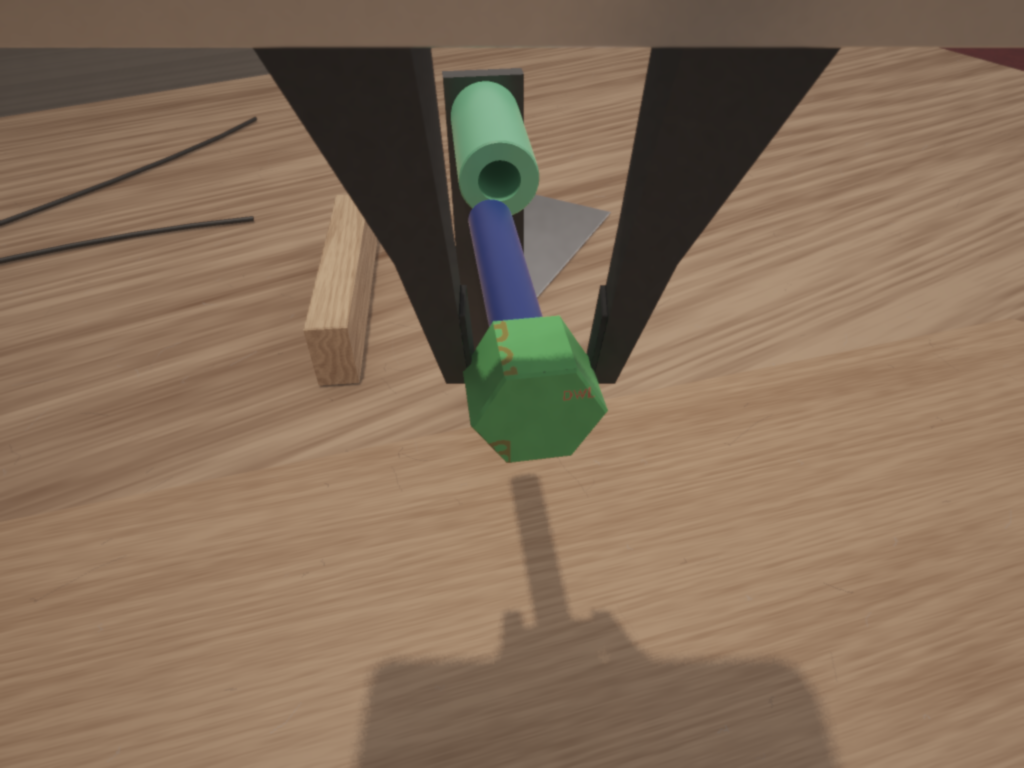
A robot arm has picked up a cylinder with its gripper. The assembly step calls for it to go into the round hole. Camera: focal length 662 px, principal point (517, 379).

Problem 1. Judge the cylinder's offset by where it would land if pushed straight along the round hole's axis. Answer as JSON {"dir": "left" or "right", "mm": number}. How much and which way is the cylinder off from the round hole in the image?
{"dir": "left", "mm": 4}
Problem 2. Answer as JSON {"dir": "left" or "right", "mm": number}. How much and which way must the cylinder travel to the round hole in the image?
{"dir": "right", "mm": 4}
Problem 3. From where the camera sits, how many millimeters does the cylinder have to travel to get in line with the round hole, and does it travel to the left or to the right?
4 mm, to the right
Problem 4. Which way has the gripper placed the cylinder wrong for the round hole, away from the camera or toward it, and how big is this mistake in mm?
Away from the camera, 4 mm.
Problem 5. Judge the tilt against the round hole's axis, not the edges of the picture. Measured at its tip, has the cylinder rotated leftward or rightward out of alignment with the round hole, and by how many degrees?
Leftward, 1.8°
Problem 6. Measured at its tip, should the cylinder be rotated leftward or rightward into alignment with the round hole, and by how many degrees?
Rightward, 1.8°
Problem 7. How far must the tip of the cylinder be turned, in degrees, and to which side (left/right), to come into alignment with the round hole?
1.8 degrees, right
